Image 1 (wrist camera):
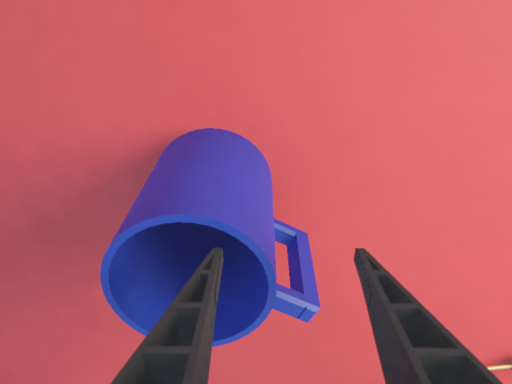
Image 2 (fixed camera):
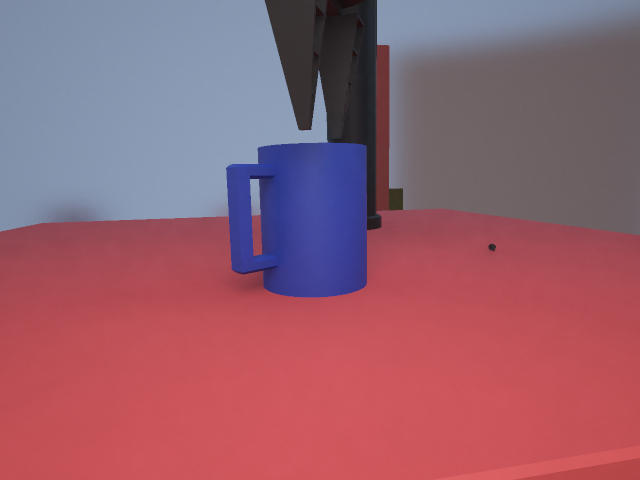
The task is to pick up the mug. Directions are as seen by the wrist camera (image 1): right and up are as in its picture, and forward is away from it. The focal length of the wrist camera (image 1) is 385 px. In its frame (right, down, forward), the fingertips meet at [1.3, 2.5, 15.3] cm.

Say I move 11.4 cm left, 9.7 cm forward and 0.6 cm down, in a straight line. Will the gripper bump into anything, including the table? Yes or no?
Yes

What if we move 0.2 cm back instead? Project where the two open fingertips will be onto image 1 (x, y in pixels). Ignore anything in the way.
[222, 254] and [355, 255]

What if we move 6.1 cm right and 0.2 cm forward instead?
[373, 253] and [504, 253]

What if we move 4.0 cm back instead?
[211, 275] and [388, 275]

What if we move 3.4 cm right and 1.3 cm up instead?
[308, 220] and [439, 220]

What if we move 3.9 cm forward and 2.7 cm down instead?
[229, 295] and [334, 296]

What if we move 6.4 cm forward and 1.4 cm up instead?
[232, 210] and [325, 210]

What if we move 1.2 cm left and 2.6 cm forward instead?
[202, 244] and [313, 244]
